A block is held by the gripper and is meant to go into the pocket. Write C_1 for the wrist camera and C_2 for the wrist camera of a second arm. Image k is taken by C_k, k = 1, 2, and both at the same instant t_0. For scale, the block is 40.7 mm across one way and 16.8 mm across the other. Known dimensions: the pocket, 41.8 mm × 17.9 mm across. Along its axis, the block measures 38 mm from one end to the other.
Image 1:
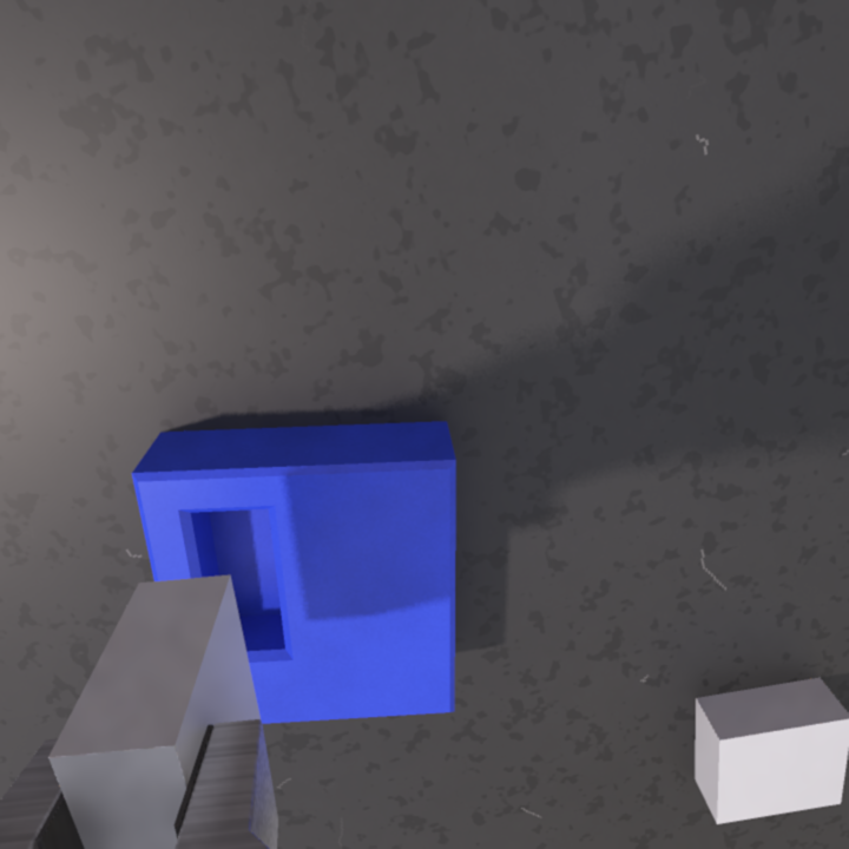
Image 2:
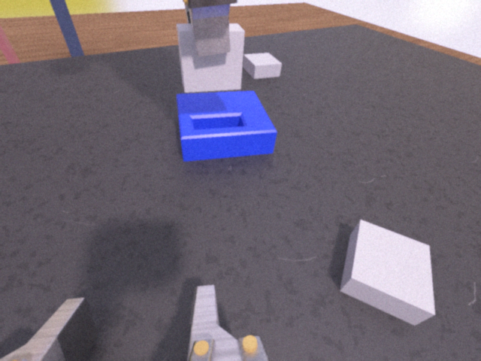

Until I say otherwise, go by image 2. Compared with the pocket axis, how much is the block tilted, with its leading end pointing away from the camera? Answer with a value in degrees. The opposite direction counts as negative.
0.0
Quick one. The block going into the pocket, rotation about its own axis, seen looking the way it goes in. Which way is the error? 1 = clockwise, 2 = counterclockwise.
2
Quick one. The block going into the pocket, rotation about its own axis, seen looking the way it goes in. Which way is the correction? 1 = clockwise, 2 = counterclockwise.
1
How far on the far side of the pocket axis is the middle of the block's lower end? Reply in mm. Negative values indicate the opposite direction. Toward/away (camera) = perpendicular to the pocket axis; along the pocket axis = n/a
-1
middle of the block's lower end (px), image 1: [205, 663]
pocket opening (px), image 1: [239, 589]
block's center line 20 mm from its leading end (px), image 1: [178, 747]
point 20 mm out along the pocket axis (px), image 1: [221, 647]
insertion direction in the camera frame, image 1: [-0.06, -0.40, 0.91]
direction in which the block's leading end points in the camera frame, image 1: [-0.06, -0.40, 0.91]
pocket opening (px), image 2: [218, 120]
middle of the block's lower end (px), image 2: [211, 85]
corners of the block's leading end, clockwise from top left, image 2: [182, 82], [234, 79], [240, 89], [184, 92]
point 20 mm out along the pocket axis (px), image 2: [218, 98]
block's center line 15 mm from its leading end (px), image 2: [211, 65]
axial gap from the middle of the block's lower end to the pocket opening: 30 mm
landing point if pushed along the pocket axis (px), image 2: [211, 121]
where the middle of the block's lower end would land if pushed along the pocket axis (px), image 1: [234, 571]
